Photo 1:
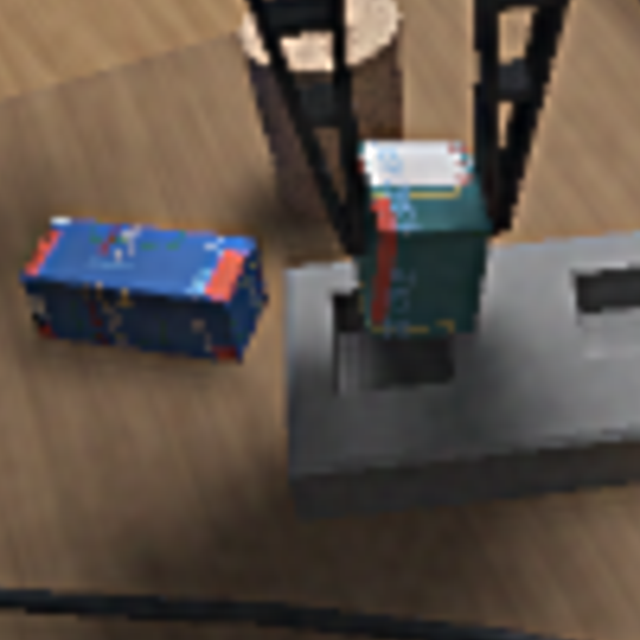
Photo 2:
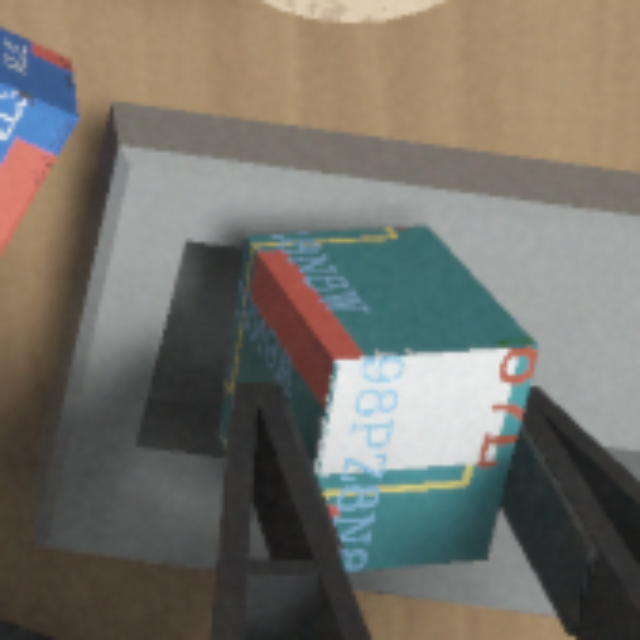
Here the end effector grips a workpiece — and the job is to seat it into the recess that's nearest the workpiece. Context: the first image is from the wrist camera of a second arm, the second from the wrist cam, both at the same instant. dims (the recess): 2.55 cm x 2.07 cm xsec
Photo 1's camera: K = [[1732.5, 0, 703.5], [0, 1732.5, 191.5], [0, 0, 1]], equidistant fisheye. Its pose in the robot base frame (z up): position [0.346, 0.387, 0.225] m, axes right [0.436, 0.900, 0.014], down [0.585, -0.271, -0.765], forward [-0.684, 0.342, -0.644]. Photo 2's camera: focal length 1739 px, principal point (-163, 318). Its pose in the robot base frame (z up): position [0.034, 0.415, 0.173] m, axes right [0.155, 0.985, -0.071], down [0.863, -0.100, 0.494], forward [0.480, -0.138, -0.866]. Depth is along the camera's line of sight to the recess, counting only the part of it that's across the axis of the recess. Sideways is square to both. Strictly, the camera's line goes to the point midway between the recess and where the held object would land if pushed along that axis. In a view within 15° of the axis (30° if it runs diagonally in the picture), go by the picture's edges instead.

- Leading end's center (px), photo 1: (410, 290)
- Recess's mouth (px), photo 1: (390, 335)
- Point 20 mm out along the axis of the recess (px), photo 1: (378, 250)
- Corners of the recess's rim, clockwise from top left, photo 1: (330, 291), (444, 279), (454, 381), (334, 394)
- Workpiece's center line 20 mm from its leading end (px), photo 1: (422, 202)
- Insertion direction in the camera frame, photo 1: [-0.01, 0.76, 0.64]
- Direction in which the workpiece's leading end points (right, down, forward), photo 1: [-0.21, 0.78, 0.59]
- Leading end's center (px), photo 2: (318, 332)
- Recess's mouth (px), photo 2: (256, 360)
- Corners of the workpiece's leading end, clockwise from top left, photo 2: (244, 234), (426, 223), (387, 422), (217, 434)
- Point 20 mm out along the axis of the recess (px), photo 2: (285, 468)
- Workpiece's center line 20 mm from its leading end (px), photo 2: (398, 443)
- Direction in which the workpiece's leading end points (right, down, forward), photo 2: [-0.13, -0.50, 0.85]
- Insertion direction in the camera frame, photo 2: [0.07, -0.49, 0.87]
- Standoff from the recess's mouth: 4 mm
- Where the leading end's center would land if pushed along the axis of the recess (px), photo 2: (312, 312)
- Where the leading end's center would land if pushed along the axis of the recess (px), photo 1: (412, 307)

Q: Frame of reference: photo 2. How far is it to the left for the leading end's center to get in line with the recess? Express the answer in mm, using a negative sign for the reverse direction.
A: 7

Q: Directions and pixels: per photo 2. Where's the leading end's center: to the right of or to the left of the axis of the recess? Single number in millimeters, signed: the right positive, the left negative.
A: 7

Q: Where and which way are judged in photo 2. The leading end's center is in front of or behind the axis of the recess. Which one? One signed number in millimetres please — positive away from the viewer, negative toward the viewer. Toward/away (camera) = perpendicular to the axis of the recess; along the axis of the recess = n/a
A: -4

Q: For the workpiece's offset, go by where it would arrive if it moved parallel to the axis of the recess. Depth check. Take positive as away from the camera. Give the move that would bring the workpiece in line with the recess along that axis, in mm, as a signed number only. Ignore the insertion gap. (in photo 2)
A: +4

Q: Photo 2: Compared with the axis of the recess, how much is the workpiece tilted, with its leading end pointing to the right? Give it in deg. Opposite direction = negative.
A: -10

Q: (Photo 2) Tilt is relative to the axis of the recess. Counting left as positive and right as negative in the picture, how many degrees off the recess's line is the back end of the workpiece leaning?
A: -10°

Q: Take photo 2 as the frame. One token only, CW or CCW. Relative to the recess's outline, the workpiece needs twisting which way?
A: CW

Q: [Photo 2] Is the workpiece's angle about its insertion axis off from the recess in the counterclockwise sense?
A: Yes.

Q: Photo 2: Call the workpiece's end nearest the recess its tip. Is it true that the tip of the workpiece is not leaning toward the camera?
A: No

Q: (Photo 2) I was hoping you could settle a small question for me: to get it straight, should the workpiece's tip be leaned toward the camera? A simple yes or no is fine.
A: No
